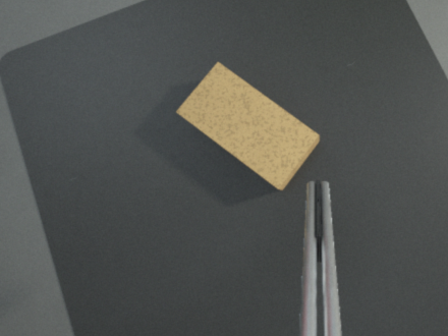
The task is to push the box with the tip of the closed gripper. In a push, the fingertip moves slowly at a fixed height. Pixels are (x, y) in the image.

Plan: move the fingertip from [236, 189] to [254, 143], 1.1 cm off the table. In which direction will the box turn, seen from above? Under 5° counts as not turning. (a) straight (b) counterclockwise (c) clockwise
b
